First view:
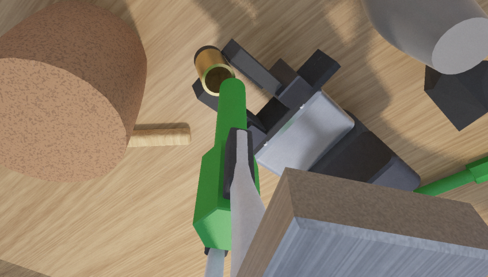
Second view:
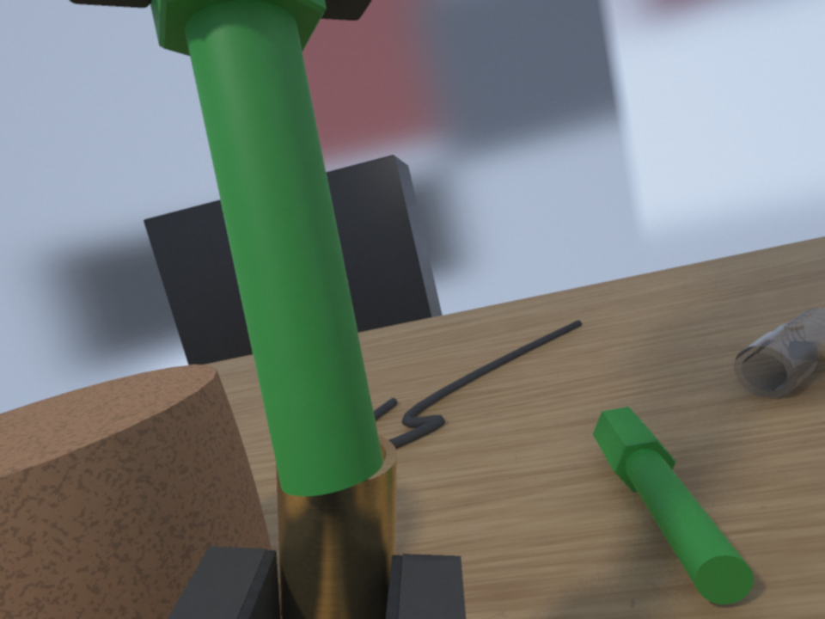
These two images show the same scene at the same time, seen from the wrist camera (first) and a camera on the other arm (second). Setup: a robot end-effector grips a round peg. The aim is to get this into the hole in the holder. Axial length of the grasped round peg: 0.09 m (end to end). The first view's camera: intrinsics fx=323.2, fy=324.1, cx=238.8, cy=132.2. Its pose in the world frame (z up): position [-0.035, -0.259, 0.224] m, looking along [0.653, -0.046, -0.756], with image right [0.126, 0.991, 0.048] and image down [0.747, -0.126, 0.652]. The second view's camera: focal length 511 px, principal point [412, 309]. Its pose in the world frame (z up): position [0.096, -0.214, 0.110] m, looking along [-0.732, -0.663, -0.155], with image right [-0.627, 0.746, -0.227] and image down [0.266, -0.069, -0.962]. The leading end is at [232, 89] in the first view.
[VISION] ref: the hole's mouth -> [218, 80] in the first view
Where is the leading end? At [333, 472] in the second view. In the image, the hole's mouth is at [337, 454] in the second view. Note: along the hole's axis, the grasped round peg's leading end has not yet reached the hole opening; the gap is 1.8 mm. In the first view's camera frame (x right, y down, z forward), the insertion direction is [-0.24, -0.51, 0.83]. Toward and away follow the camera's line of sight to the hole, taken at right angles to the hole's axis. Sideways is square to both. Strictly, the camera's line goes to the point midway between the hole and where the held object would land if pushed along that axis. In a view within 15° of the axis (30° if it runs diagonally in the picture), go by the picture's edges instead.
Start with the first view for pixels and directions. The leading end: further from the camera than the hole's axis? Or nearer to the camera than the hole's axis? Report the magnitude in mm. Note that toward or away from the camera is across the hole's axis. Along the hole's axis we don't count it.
8 mm further

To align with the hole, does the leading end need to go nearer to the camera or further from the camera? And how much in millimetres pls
8 mm nearer

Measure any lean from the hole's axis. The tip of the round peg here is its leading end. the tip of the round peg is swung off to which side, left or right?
right
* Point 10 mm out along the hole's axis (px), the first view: [222, 87]
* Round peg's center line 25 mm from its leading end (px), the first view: [231, 115]
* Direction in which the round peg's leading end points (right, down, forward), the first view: [0.00, -0.58, 0.82]
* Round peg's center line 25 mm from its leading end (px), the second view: [294, 286]
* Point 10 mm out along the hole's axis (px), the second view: [336, 390]
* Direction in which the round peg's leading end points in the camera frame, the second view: [0.19, 0.98, 0.06]
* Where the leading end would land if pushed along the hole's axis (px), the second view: [333, 484]
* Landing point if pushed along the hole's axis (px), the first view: [231, 88]

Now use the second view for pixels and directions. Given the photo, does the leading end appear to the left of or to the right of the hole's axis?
Left

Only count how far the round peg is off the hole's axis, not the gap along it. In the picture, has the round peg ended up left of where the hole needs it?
Yes
